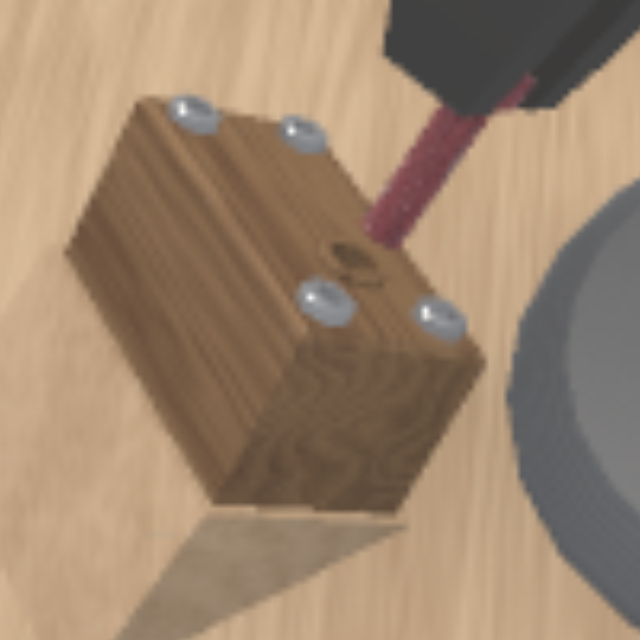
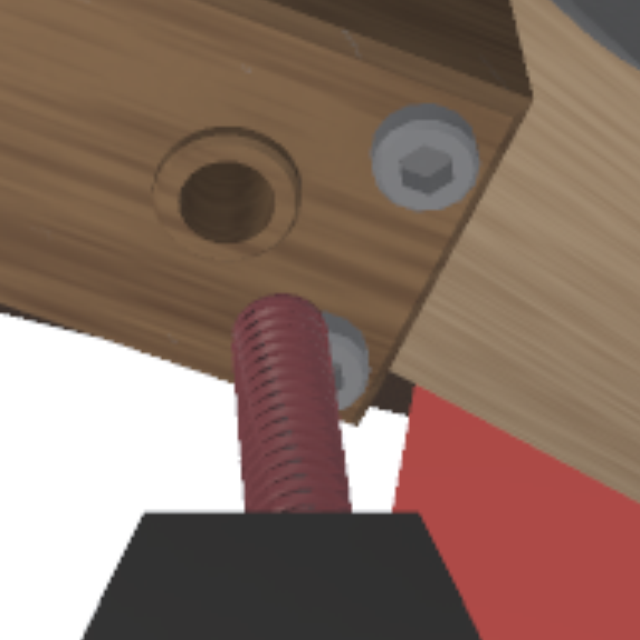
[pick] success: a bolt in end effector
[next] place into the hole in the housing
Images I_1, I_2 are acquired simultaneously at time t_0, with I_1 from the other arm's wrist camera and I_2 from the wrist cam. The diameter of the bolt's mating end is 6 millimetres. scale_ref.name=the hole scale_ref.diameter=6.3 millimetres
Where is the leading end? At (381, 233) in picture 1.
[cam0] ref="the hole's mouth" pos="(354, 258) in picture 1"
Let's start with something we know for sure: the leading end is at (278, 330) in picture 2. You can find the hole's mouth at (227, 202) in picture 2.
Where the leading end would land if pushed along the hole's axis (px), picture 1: (355, 278)
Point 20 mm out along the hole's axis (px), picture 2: (215, 459)
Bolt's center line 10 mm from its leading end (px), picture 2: (293, 467)
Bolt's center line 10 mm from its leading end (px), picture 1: (424, 170)

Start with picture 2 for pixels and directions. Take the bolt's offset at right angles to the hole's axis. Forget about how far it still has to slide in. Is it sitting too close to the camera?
No

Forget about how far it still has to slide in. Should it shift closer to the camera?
Yes

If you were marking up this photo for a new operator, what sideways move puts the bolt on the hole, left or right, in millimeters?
Left, 3.5 mm

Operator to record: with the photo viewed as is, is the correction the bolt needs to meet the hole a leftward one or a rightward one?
Leftward
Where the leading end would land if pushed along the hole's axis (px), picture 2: (278, 253)

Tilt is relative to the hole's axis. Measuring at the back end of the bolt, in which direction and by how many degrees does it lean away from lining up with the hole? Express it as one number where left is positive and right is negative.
-4.8°

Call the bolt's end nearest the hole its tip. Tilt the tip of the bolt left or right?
Right

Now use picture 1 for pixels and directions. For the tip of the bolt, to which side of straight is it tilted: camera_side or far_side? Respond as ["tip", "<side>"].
["tip", "far_side"]
